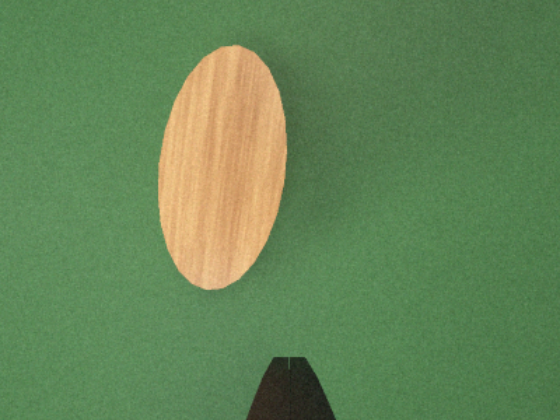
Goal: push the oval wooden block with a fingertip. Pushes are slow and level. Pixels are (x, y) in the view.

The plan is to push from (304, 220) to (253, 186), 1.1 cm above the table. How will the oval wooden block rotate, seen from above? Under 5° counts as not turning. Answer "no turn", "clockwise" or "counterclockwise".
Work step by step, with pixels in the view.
In the view, it goes mostly left.
The center of mass is at (226, 173).
The push's line passes through the center of mass.
Pushing left, through the center of mass, slides it with almost no turn.
Answer: no turn
